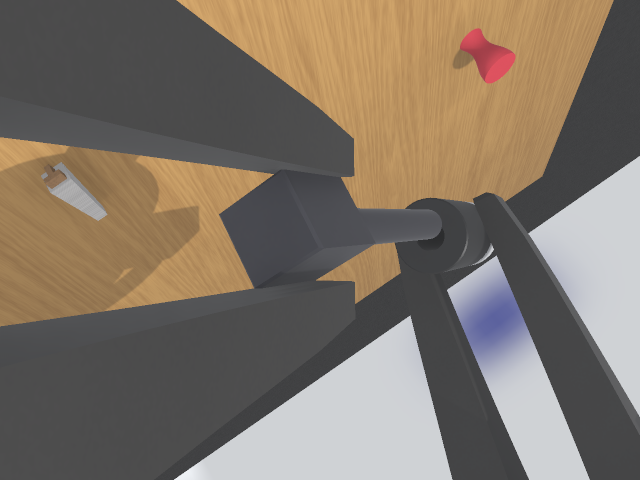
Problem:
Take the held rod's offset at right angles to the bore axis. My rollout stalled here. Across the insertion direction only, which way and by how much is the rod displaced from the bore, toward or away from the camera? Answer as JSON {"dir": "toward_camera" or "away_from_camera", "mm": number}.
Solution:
{"dir": "toward_camera", "mm": 3.1}
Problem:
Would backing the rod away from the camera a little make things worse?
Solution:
No
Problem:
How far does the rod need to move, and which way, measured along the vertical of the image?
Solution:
3.1 mm toward the bottom
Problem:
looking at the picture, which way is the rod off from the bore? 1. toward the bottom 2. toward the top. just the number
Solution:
2
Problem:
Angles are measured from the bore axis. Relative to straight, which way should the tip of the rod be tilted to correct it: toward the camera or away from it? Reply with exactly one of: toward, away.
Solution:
away
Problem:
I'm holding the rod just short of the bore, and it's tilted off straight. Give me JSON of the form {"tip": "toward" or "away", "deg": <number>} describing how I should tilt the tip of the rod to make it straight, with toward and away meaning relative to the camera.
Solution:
{"tip": "away", "deg": 2.5}
